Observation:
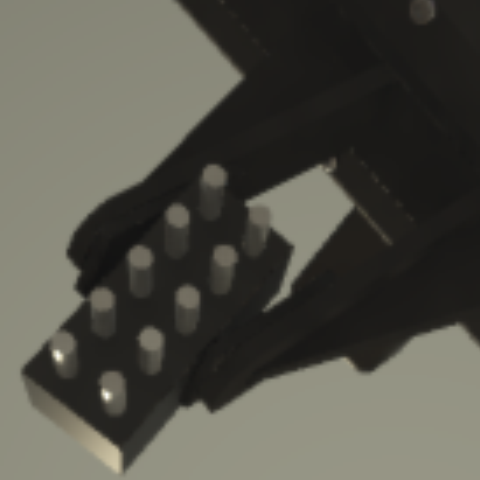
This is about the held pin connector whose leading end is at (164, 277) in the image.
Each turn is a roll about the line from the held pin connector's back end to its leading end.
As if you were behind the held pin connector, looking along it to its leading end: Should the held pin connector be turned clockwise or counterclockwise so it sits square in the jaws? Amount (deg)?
counterclockwise, 9°
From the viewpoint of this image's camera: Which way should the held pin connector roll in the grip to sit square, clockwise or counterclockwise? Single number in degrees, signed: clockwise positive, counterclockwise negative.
9
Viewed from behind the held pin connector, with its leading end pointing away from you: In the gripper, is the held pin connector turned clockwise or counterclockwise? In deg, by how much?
clockwise, 9°
